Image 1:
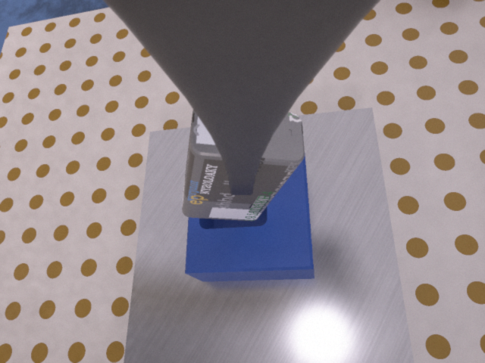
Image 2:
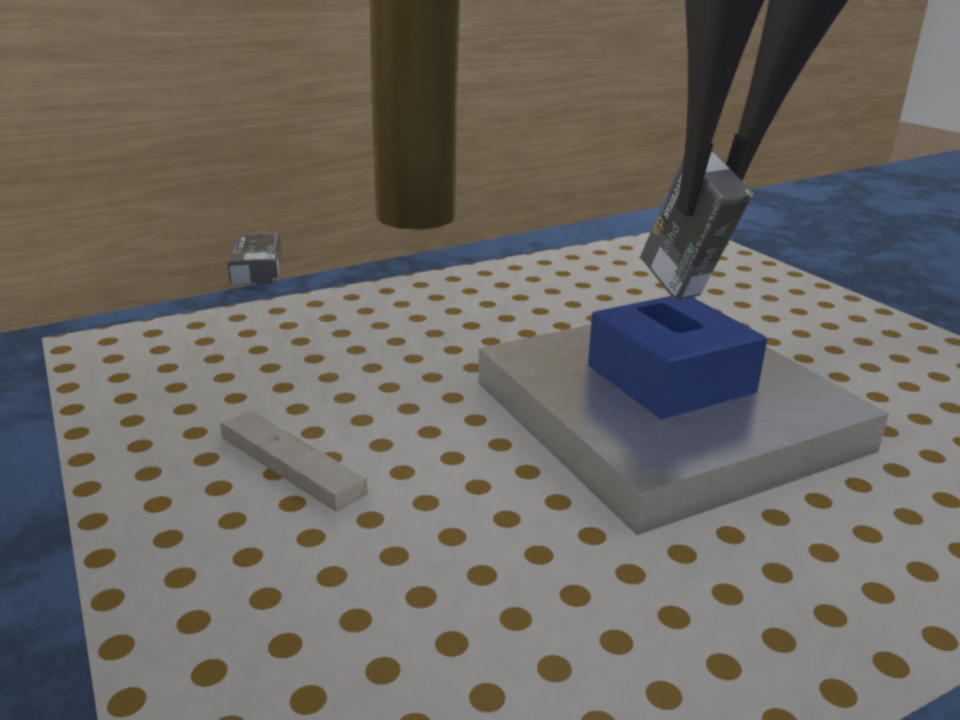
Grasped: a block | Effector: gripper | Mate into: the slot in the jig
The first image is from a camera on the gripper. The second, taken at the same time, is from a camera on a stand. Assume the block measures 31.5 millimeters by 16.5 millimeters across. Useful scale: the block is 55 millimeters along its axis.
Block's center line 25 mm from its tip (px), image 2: [690, 232]
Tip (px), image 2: [669, 275]
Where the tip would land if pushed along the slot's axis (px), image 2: [664, 318]
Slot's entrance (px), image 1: [232, 209]
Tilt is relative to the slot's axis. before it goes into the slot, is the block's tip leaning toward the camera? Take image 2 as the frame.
no
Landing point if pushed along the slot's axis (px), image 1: [232, 216]
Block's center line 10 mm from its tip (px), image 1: [224, 191]
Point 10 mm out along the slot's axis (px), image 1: [227, 202]
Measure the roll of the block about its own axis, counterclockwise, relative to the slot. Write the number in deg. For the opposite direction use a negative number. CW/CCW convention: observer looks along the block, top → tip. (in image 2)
0
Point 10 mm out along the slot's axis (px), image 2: [672, 297]
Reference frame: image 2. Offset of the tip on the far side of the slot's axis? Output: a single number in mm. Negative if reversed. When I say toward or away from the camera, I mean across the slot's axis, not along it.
-2.0
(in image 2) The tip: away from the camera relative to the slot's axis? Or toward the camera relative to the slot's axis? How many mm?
2.0 mm toward
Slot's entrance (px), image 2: [669, 317]
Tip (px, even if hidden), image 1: [221, 200]
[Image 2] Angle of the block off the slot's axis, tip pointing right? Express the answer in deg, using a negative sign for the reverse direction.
-15
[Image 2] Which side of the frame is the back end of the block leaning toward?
Right
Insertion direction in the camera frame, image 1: [0.20, 0.38, 0.90]
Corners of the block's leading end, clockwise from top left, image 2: [638, 255], [665, 251], [702, 295], [674, 300]
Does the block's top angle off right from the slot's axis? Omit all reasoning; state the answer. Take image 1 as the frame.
Yes
